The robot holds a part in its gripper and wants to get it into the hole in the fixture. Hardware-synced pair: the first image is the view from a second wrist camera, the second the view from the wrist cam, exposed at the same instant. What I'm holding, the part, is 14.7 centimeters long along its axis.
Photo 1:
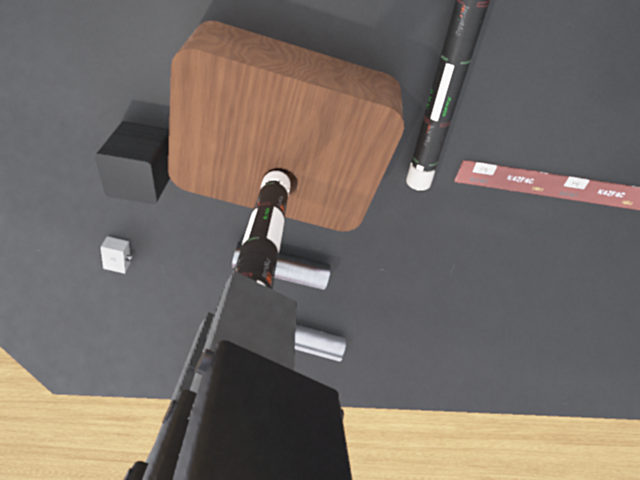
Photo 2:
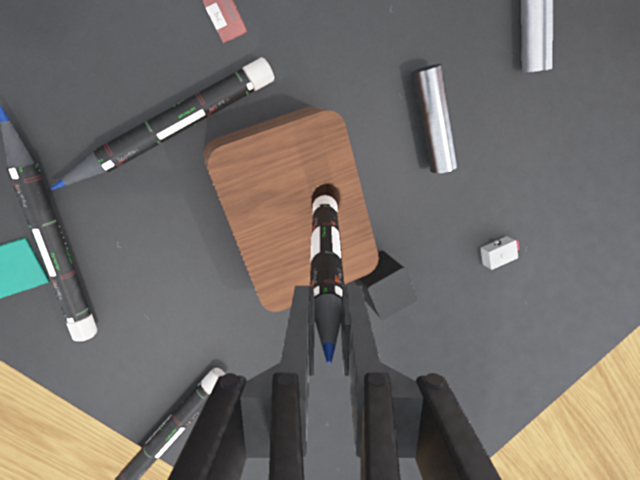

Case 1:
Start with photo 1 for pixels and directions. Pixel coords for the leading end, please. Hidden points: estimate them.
(276, 183)
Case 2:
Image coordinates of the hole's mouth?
(280, 183)
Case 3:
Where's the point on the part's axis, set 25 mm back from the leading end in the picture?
(272, 201)
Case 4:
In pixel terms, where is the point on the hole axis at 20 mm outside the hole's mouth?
(274, 206)
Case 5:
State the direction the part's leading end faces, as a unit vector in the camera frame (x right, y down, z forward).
[0.00, -0.46, 0.89]
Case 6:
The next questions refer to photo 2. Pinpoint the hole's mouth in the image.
(326, 198)
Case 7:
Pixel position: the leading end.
(324, 206)
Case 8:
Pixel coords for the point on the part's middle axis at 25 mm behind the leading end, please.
(325, 221)
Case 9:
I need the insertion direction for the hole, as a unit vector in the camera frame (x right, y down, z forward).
[-0.30, -0.33, 0.89]
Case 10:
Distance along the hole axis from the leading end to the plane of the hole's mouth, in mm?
6.1 mm
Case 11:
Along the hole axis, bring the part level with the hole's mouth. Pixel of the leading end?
(321, 203)
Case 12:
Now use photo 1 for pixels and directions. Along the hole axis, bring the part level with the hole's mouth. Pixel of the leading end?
(278, 176)
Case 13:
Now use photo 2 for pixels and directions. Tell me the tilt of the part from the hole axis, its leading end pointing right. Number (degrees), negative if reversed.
18
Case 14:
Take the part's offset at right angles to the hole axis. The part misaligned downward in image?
Yes
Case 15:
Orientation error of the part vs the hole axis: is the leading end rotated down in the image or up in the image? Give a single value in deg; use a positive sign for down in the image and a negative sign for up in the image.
-4
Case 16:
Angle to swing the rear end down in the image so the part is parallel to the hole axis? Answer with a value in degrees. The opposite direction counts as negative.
-4
